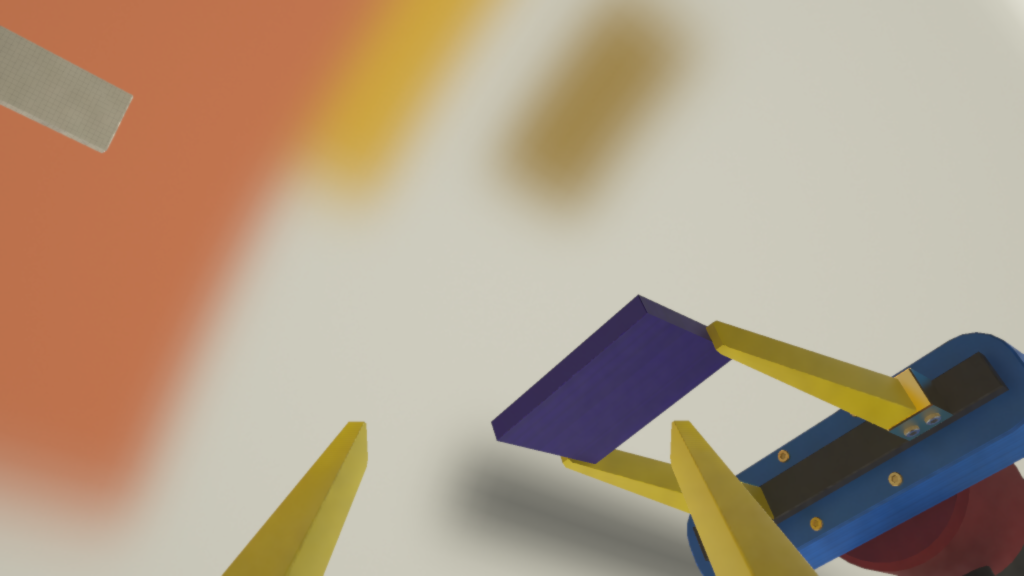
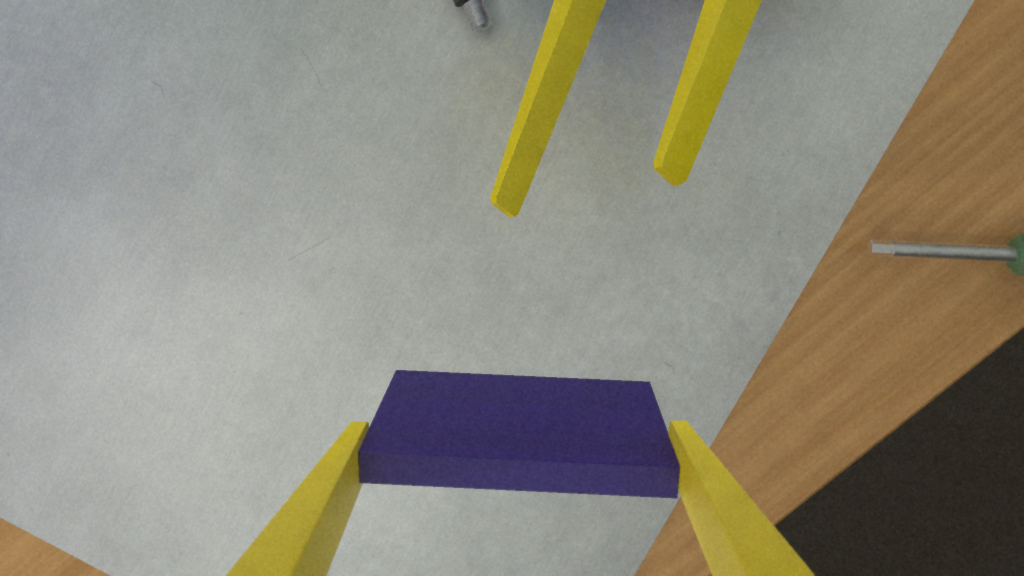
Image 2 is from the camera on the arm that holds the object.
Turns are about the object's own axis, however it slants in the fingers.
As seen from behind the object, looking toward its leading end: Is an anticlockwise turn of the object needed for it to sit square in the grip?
Yes

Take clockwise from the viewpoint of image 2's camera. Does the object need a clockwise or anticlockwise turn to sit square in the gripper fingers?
Anticlockwise

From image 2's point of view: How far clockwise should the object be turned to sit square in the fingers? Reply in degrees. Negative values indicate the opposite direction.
-3
